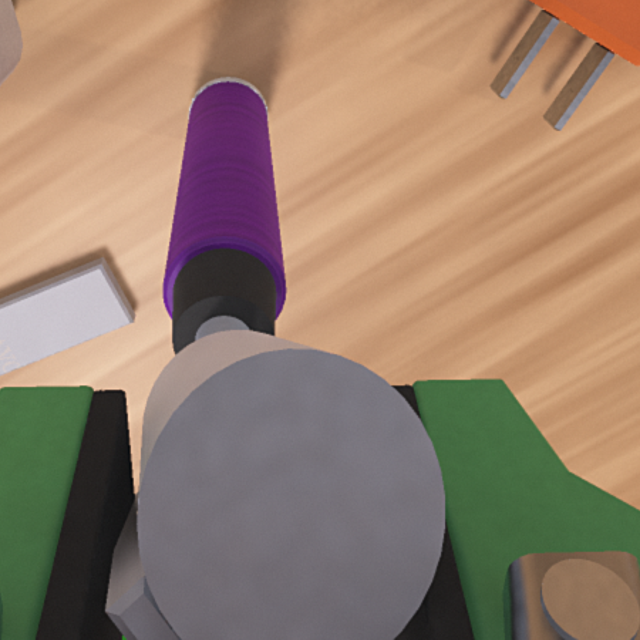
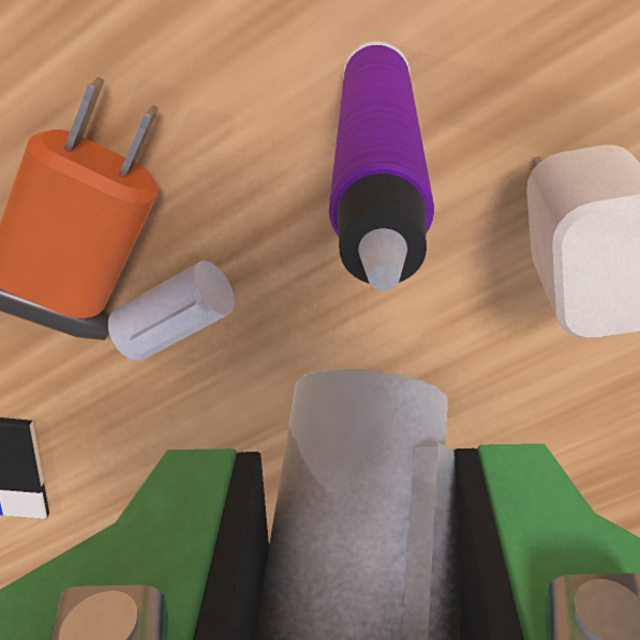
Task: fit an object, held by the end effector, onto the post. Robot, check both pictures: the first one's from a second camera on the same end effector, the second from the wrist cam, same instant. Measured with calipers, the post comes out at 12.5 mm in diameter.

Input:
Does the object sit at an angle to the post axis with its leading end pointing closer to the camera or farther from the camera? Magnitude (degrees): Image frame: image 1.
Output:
farther, 31°

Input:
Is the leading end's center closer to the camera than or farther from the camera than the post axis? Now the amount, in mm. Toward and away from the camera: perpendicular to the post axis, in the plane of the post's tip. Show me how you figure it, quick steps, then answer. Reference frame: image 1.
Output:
Image 1: leading end at (237, 426), post at (222, 376)
Image 2: leading end at (371, 391), post at (383, 277)
Let g be the gap along the axis, d the offset away from image 1's camera, and s the offset to the right in image 1
s ≈ 1.4 mm
In image 1 it looks 4.0 mm out along the axis: 0.59 g + 0.81 d - 0.01 s = 4.0
In image 2 it looks 11.9 mm out along the axis: 0.56 g - 0.83 d - 0.06 s = 11.9
Solving: g = 13.8 mm, d = -5.1 mm
Answer: closer, 5.1 mm

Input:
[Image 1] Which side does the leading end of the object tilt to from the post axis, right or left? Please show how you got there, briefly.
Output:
Leading end at (237, 426)
20 mm back along its center line: (269, 472)
If it were straight, that would be at (238, 638)
The difference has a component of 29.4 px right
At about 15.96 px/mm, that's 29.4 / 15.96 = 1.8 mm
Its back end leans asin(1.8 / 20) = 5° that way, so its leading end points left
Answer: left

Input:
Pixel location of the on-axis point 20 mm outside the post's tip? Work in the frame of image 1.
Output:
(219, 529)

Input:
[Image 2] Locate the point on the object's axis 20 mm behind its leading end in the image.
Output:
(348, 608)

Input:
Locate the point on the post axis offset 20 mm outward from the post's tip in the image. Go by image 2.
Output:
(388, 398)

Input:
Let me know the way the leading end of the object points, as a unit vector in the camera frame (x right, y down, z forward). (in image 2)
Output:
[0.10, -0.88, 0.47]

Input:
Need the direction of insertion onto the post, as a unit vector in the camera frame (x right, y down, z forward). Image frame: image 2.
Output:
[-0.01, -0.52, 0.85]

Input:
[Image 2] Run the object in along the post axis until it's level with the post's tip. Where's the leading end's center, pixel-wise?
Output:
(371, 311)

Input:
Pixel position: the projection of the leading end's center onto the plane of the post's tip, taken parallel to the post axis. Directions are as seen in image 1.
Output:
(236, 334)
